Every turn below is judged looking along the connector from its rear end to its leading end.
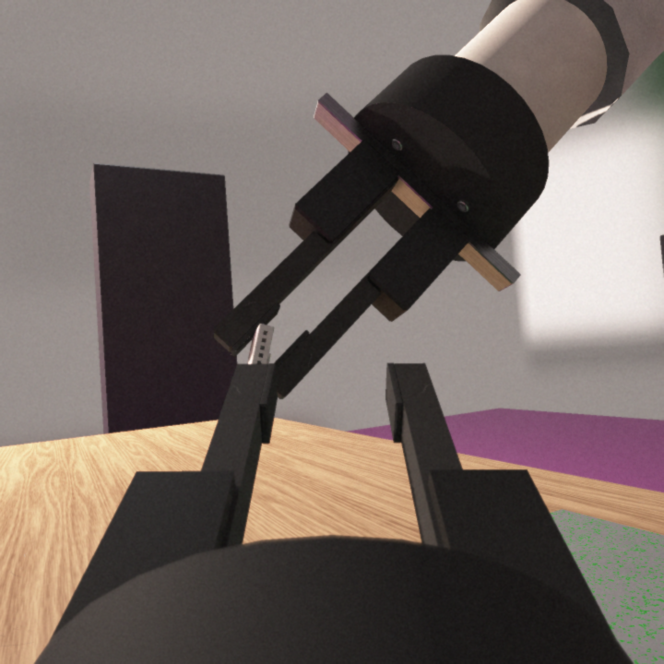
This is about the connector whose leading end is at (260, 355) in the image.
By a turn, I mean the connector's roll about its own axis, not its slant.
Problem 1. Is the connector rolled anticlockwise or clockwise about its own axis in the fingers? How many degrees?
32 deg clockwise
